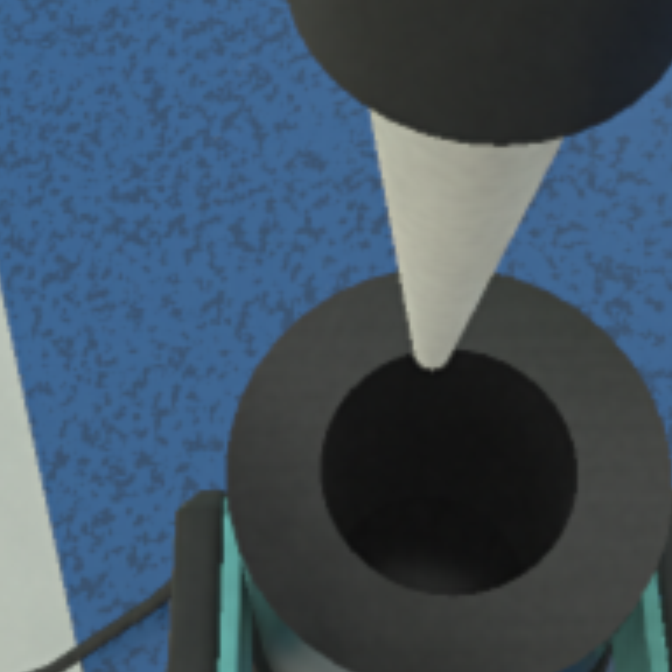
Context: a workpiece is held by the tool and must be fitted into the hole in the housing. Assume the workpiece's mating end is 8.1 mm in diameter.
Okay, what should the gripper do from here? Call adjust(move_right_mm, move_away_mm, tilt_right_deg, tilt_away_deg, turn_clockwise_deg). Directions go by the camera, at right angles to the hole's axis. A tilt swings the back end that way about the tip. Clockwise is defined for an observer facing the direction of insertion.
adjust(1.7, 0.5, -1, 1, 0)
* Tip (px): [431, 352]
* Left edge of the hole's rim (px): [321, 447]
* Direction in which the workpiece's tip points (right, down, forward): [-0.01, 0.43, 0.90]
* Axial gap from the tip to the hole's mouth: 17.4 mm
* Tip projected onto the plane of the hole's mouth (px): [418, 470]
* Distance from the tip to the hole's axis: 1.8 mm
